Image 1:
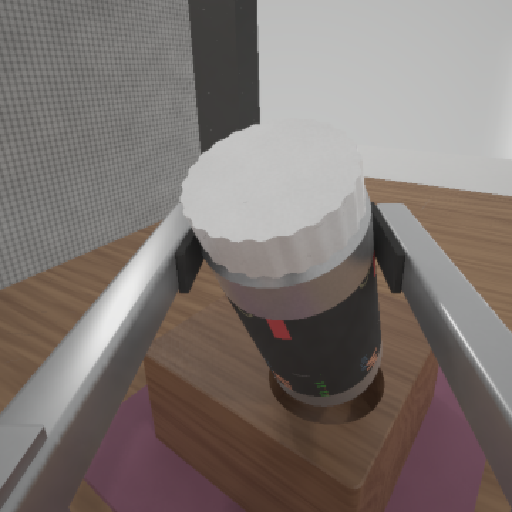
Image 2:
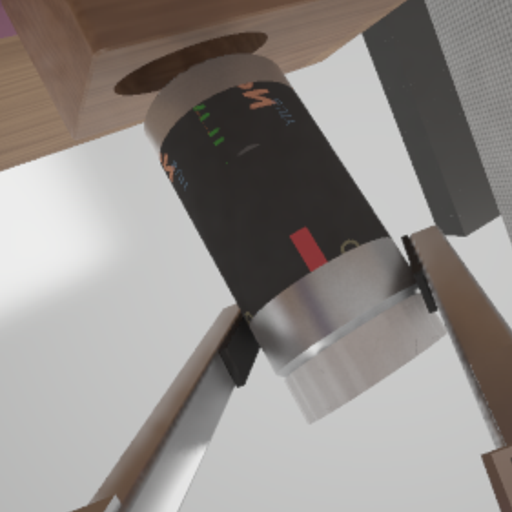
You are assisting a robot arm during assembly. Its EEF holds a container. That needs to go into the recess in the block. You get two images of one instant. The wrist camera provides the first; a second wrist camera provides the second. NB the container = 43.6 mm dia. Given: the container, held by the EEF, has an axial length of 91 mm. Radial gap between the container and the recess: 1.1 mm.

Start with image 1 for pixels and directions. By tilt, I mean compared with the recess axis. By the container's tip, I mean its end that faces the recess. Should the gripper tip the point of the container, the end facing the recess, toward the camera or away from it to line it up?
Toward the camera
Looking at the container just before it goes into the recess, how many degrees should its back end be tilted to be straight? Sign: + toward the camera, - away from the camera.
-26°
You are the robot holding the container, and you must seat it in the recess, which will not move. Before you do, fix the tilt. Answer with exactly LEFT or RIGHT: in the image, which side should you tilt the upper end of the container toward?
RIGHT
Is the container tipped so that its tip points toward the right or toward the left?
Its tip points toward the right.
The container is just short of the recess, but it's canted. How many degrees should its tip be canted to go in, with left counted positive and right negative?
+9°
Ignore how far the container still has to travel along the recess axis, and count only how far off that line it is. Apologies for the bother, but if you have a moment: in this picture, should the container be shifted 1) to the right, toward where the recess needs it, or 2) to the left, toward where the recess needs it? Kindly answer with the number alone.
1
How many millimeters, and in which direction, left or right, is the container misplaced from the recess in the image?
1 mm, left
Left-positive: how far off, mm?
1 mm
